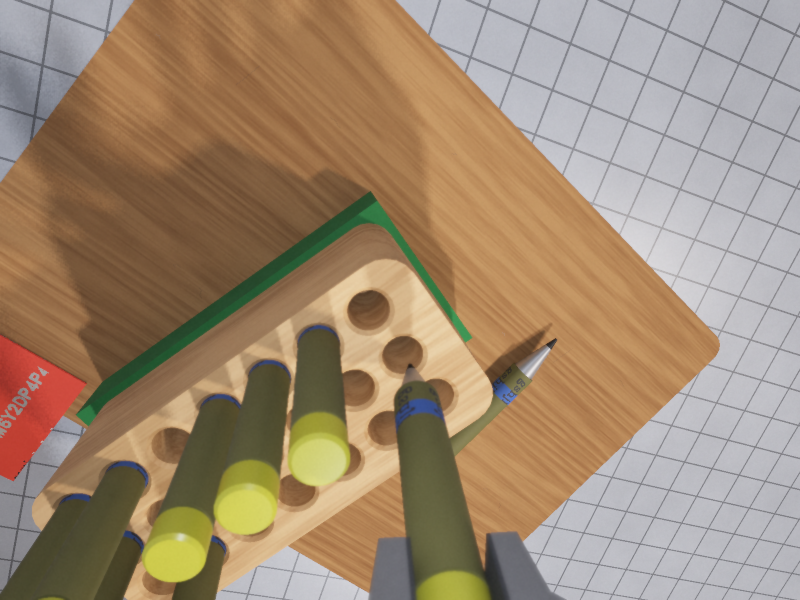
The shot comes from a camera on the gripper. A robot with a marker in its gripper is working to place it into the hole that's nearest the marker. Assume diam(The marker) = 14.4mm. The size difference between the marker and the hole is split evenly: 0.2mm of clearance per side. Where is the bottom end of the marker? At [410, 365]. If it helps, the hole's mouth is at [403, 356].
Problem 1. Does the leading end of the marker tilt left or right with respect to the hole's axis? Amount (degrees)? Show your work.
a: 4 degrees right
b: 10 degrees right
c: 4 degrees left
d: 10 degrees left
Leading end at [410, 365]
50 mm back along its center line: [424, 445]
If it were straight, that would be at [439, 445]
The difference has a component of 14.3 px left
At about 3.7 px/mm, that's 14.3 / 3.7 = 3.9 mm
Its back end leans asin(3.9 / 50) = 4° that way, so its leading end points right
Answer: a
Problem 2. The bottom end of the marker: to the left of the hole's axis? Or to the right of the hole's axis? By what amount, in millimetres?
1.2 mm right
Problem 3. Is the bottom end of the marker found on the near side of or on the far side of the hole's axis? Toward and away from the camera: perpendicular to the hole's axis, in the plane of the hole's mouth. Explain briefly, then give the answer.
Leading end at [410, 365], hole at [403, 356]
Gap along the axis ≈ 0.2 mm
Pushed straight in, it lands at [410, 365]
Its miss has a component of 10.0 px to the far side
Scale that way ≈ 2.52 px/mm
Offset = 10.0 / 2.52 = 4.0 mm
Answer: far side
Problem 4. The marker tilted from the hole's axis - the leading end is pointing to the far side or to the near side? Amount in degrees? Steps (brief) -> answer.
If it were straight, the marker would be seen about 27° from end-on
It's seen about 26° from end-on
Its back end leans 27 - 26 = 1° to the near side, so its leading end points to the far side
Answer: 1 degree to the far side
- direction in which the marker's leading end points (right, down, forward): [-0.05, -0.31, 0.95]
